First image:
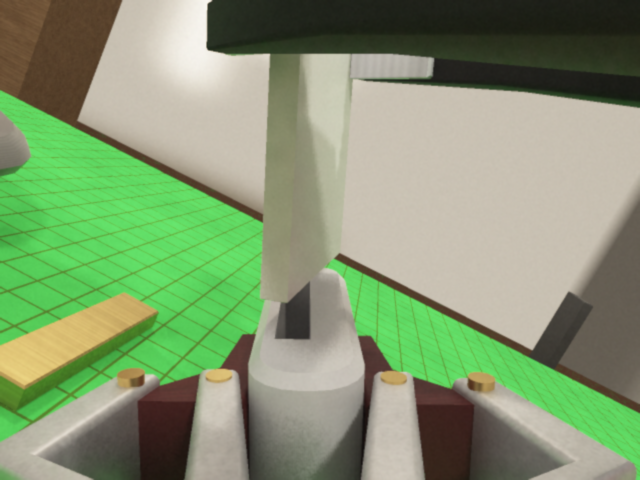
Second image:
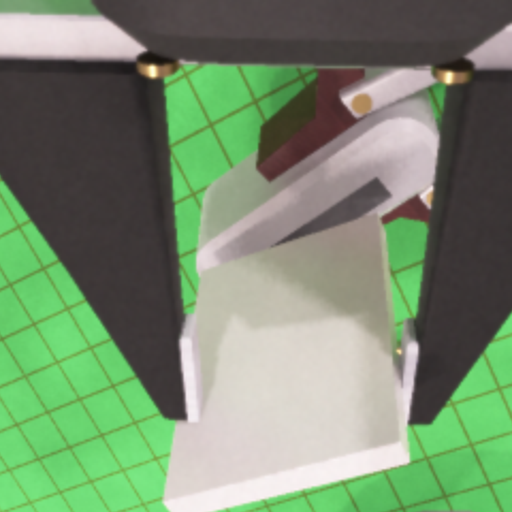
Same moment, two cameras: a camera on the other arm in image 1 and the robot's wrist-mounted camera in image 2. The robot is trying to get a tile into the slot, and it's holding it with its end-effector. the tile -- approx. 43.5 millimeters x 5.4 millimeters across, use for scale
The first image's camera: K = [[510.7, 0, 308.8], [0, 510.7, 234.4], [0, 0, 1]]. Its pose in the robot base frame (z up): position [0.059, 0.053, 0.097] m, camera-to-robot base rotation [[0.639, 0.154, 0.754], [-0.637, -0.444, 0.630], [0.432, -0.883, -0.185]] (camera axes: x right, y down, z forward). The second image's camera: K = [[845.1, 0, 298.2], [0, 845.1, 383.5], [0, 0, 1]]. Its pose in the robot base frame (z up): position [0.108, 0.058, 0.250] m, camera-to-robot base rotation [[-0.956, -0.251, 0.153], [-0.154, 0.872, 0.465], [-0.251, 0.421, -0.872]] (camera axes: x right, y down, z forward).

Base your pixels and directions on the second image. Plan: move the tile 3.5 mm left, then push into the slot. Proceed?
Not yet. That move goes the wrong way. Swing the tile's tail end 2.1° farther from the camera, pivoting on its leading end. Turn it 16.4° counterclockwise, as seen from its tail end. Shift the tile 3.5 mm right. Then guide it straight in.
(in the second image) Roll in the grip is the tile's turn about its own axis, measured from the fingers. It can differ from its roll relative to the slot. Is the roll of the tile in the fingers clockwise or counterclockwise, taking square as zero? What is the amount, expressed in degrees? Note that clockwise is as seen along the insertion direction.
counterclockwise, 22.8°
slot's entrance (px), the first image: (295, 298)
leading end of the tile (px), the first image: (306, 272)
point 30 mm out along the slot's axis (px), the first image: (296, 163)
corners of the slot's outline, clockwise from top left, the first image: (285, 271), (310, 271), (310, 339), (274, 339)
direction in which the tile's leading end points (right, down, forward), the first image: [-0.06, 0.98, 0.21]
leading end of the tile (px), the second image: (291, 251)
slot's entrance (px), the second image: (306, 238)
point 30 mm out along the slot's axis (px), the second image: (308, 322)
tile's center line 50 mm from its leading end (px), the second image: (285, 404)
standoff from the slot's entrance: 5.5 mm
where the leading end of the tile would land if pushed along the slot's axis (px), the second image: (291, 237)
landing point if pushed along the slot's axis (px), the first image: (306, 295)
